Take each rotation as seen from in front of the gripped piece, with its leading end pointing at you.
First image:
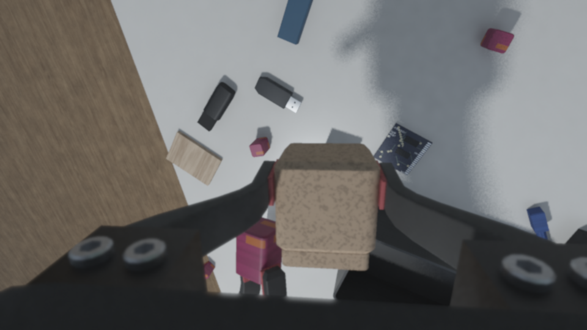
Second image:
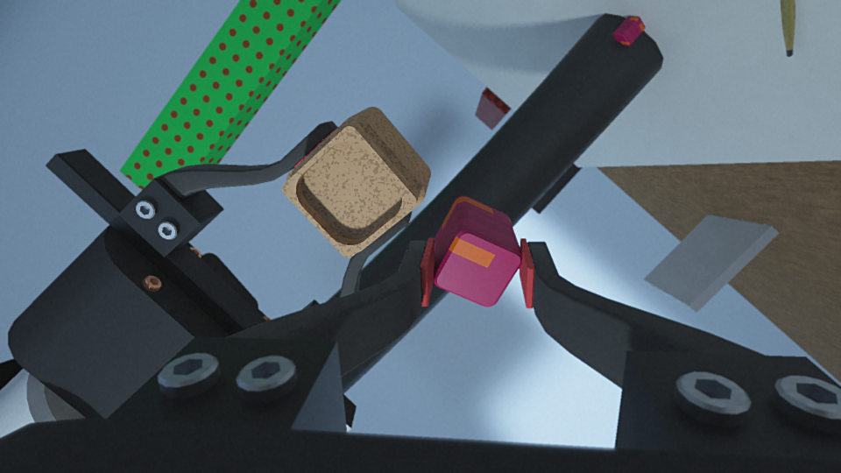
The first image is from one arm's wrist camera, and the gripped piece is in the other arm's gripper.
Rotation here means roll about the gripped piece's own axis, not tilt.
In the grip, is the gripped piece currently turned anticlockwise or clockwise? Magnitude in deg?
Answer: anticlockwise, 28°
